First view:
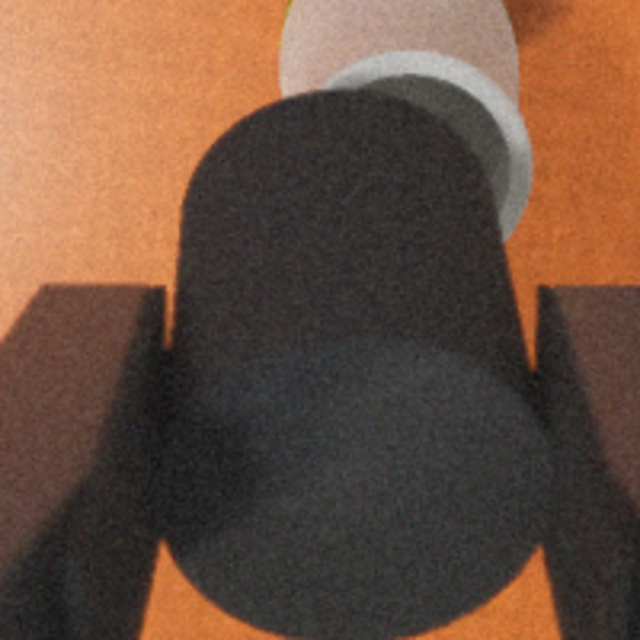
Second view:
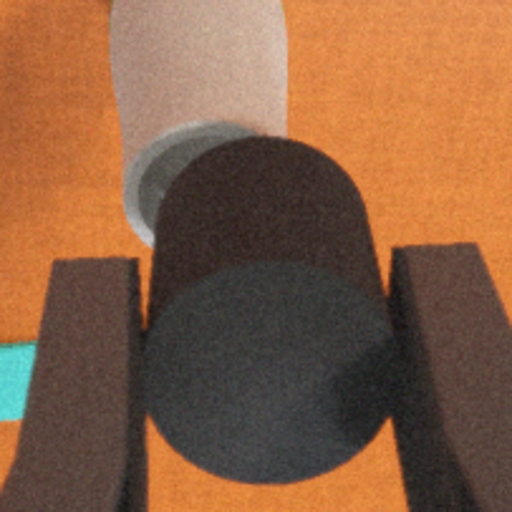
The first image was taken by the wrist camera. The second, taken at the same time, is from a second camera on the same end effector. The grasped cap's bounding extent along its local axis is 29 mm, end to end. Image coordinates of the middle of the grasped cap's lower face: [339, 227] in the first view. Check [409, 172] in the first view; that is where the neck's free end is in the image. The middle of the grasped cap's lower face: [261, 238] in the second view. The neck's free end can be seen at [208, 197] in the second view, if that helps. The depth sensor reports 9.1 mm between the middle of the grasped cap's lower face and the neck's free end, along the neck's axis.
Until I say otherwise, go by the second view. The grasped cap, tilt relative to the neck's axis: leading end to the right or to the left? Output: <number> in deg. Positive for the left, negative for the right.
-2
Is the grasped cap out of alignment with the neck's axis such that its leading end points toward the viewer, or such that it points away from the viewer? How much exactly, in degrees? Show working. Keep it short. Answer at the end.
Leading end at [261, 238]
20 mm back along its center line: [267, 330]
If it were straight, that would be at [276, 367]
The difference has a component of 34.7 px toward the viewer
At about 8.17 px/mm, that's 34.7 / 8.17 = 4.2 mm
Its tail end leans asin(4.2 / 20) = 12° that way, so its leading end points away from the viewer
=> 12° away
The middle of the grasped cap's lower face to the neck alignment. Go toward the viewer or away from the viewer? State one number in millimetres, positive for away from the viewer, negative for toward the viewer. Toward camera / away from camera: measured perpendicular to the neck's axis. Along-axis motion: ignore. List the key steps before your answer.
The second view: leading end at [261, 238], neck at [208, 197]
The first view: leading end at [339, 227], neck at [409, 172]
Let g be the gap along the axis, d the offset away from the second view's camera, and s the offset to the right in the second view
s ≈ 5.3 mm
In the second view it looks 4.5 mm out along the axis: 0.57 g + 0.82 d - 0.03 s = 4.5
In the first view it looks 3.3 mm out along the axis: 0.31 g - 0.95 d - 0.04 s = 3.3
Solving: g = 9.2 mm, d = -0.7 mm
=> +0.7
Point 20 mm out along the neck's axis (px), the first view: [418, 269]
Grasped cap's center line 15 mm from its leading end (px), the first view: [347, 353]
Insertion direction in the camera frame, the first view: [-0.02, -0.30, 0.95]
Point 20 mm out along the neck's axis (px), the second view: [216, 315]
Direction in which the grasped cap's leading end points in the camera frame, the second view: [0.02, -0.56, 0.83]
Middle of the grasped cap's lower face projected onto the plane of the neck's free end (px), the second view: [256, 187]
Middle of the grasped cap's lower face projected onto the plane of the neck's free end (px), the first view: [340, 186]
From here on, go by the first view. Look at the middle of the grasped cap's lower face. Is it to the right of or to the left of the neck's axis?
Left
